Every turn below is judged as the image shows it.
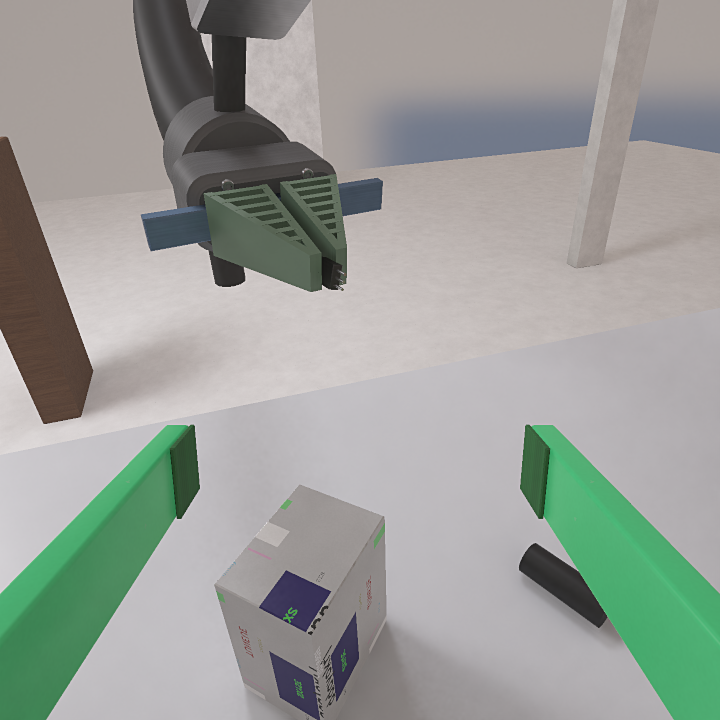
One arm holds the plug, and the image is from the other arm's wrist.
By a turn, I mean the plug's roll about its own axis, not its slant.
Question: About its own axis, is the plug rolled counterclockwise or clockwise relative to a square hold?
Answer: Clockwise
